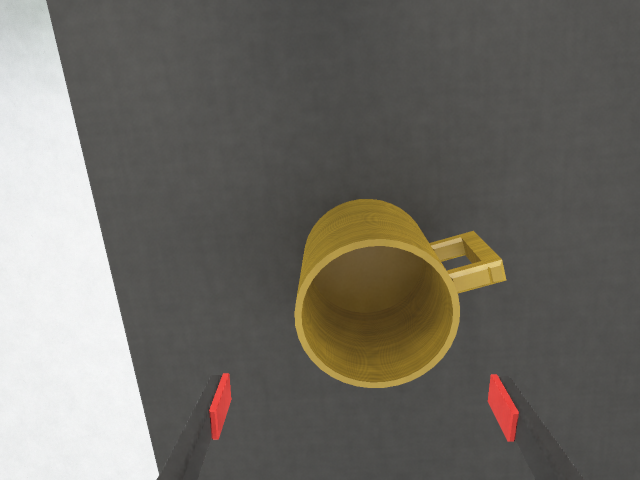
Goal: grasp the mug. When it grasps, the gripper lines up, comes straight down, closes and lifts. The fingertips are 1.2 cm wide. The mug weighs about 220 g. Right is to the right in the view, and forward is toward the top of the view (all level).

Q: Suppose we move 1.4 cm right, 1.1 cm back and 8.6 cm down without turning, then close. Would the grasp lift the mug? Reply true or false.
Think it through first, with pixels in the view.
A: Open fingertips: (289, 310) and (463, 311)
Their height above the table: 6.4 cm
Way in: clear.
The fingers overlap it by 2.1 cm from their tips.
Width at the pads: 8.1 cm
Once gripped, the pads press on it head-on.
Weight: about 220 g
Center of mass: (378, 276), 1.1 cm horizontally from the middle of where it's gripped
The pads can hold that.
Answer: true

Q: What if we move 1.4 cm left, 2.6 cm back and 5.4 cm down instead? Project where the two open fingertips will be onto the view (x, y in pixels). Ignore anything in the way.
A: (227, 364) and (419, 365)

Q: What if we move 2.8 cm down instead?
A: (243, 346) and (467, 347)

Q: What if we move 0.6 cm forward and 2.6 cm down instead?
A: (242, 336) and (470, 336)

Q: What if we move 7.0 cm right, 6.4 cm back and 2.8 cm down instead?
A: (399, 469) and (606, 471)
